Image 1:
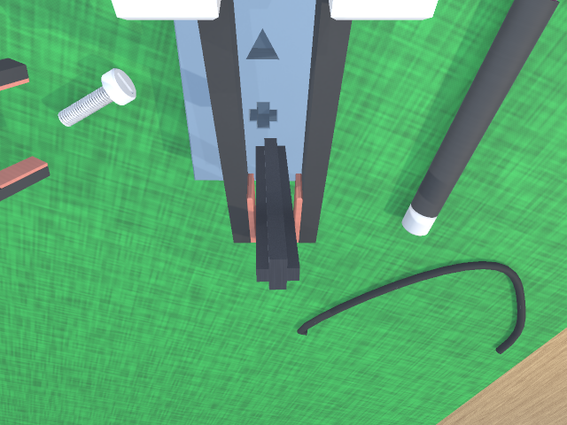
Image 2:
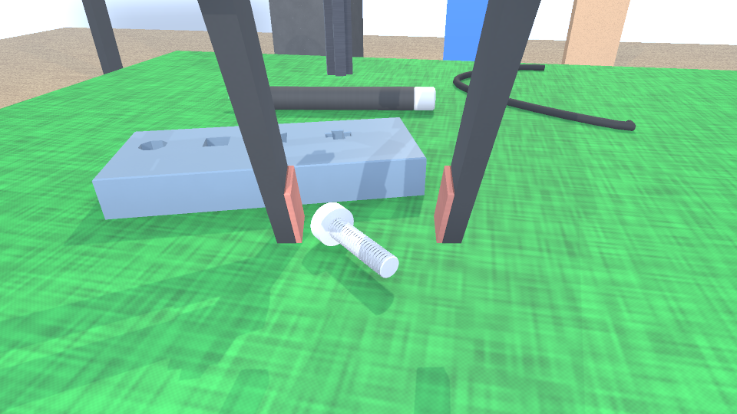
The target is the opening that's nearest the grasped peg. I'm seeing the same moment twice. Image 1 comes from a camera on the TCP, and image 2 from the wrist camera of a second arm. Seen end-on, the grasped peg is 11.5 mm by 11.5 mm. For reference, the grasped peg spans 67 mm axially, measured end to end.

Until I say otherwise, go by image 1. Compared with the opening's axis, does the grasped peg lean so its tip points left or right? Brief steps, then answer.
Tip at (270, 151)
50 mm back along its center line: (275, 234)
If it were straight, that would be at (269, 234)
The difference has a component of 6.4 px right
At about 3.37 px/mm, that's 6.4 / 3.37 = 1.9 mm
Its rear end leans asin(1.9 / 50) = 2° that way, so its tip points left
So: left

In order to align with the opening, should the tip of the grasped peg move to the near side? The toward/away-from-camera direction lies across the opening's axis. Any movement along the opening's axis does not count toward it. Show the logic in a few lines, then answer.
Image 1: tip at (270, 151), opening at (263, 115)
Image 2: tip at (339, 73), opening at (338, 134)
Let g be the gap along the axis, d the offset away from image 1's camera, and s the offset to the right in image 1
s ≈ 3.6 mm
In image 1 it looks 13.4 mm out along the axis: 0.41 g + 0.91 d - 0.02 s = 13.4
In image 2 it looks 27.5 mm out along the axis: 0.94 g + 0.01 d + 0.34 s = 27.5
Solving: g = 27.9 mm, d = 2.2 mm
So: yes

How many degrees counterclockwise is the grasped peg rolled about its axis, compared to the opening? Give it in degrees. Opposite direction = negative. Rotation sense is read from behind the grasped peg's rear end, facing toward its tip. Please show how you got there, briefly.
Across its tip, its midline runs from (255, 151) to (285, 150)
Matched to the opening, that would run from (255, 151) to (285, 151)
So it's rolled about 1° counterclockwise
So: 1
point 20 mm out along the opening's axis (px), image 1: (262, 136)
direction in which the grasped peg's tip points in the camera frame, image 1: [-0.04, -0.61, 0.79]
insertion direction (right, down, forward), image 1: [0.00, -0.61, 0.79]
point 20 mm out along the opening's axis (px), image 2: (336, 93)
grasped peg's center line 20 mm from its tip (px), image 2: (337, 27)
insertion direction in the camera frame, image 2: [0.01, 0.87, 0.50]
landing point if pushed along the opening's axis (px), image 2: (342, 131)
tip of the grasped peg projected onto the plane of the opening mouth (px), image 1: (271, 120)
